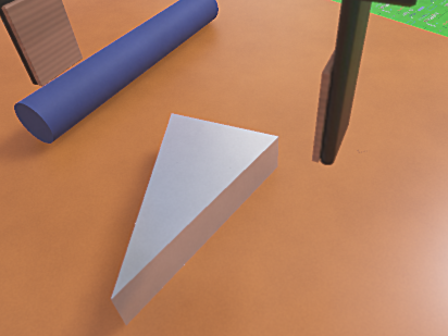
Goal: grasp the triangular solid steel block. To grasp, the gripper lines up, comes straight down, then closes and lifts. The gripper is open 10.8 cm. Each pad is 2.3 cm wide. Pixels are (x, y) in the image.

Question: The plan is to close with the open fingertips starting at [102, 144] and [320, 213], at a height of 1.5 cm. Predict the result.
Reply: It's held firmly, and lifts cleanly.
